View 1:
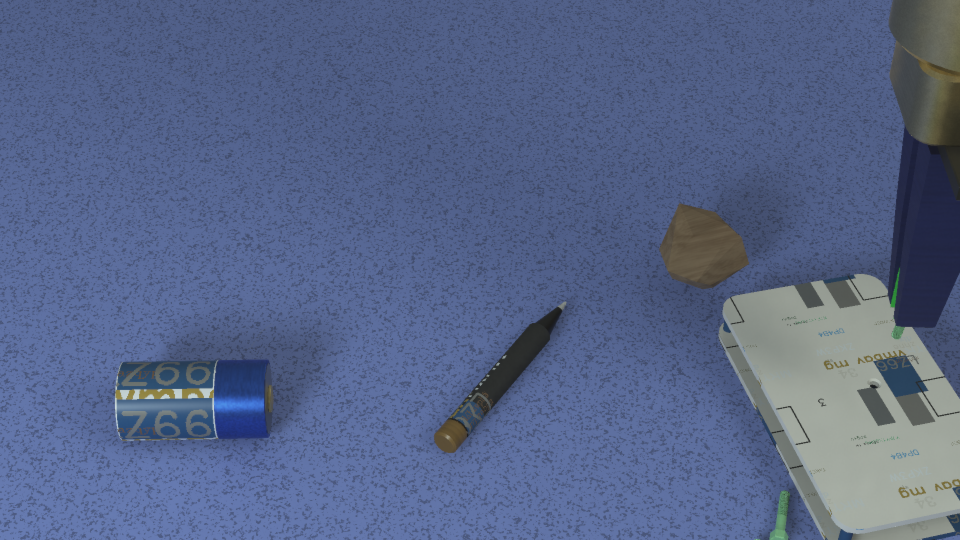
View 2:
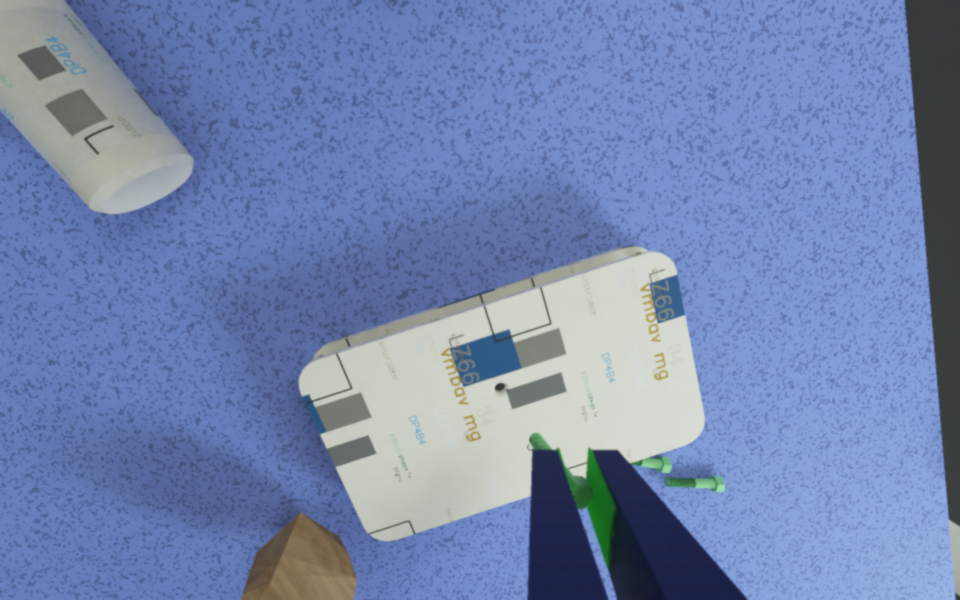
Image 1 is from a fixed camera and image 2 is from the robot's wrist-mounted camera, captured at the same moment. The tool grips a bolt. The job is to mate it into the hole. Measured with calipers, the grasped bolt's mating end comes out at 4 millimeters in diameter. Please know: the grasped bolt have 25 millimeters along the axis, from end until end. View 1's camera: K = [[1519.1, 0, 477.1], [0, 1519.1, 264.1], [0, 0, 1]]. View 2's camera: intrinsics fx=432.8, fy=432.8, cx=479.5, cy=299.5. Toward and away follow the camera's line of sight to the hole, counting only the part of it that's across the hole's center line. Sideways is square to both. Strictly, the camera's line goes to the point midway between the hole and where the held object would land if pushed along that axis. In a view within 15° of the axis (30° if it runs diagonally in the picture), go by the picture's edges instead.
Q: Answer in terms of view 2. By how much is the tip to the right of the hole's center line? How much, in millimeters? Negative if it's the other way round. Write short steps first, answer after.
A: Tip at [535, 438], hole at [500, 389]
Gap along the axis ≈ 34.2 mm
Pushed straight in, it lands at [514, 384]
Its miss has a component of 15.1 px right
Scale that way ≈ 2.82 px/mm
Offset = 15.1 / 2.82 = 5.4 mm
Answer: +5.4

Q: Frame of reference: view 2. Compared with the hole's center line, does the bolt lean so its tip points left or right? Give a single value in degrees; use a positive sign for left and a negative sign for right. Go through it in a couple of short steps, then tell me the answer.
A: Tip at [535, 438]
20 mm back along its center line: [569, 483]
If it were straight, that would be at [552, 486]
The difference has a component of 16.8 px right
At about 4.27 px/mm, that's 16.8 / 4.27 = 3.9 mm
Its rear end leans asin(3.9 / 20) = 11° that way, so its tip points left
Answer: +11
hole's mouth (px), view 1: [874, 383]
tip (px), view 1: [896, 335]
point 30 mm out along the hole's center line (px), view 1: [888, 333]
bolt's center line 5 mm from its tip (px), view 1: [898, 328]
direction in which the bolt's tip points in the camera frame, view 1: [-0.01, 0.58, 0.81]
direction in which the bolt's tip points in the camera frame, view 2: [-0.29, -0.23, 0.93]
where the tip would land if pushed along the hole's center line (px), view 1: [879, 392]
